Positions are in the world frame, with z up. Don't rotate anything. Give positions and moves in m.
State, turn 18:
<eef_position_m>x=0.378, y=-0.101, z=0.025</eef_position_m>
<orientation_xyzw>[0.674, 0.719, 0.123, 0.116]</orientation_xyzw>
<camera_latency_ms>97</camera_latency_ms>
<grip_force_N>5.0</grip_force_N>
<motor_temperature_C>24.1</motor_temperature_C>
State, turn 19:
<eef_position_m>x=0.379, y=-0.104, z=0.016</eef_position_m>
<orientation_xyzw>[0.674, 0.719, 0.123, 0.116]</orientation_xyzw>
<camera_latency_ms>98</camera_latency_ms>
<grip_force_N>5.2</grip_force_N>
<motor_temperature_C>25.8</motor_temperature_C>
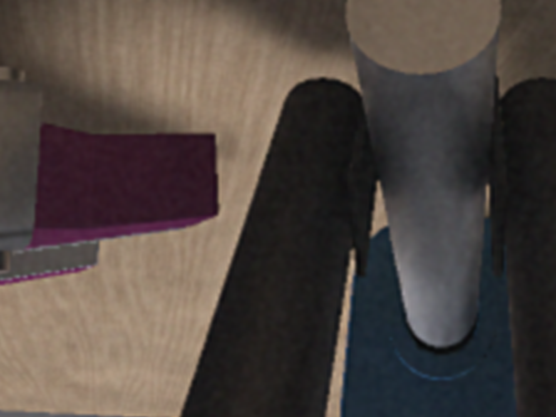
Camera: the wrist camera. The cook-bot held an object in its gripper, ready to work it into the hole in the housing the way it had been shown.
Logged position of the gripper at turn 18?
x=0.378, y=-0.101, z=0.025
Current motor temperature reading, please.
25.8 C
